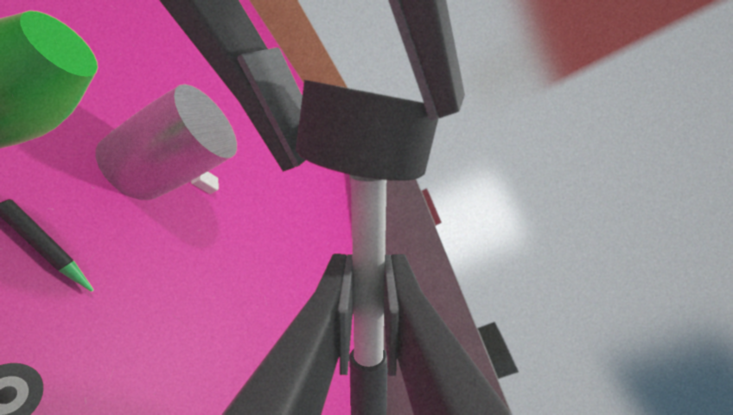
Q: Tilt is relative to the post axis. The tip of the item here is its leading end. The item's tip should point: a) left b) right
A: b
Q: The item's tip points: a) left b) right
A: a
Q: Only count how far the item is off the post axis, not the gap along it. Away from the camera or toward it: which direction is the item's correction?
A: Toward the camera.
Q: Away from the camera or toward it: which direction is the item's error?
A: Away from the camera.
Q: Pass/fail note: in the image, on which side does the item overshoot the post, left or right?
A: Left
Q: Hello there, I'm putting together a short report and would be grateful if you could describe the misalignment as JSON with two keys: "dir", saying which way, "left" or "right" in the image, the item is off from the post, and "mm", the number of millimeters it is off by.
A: {"dir": "left", "mm": 2.0}
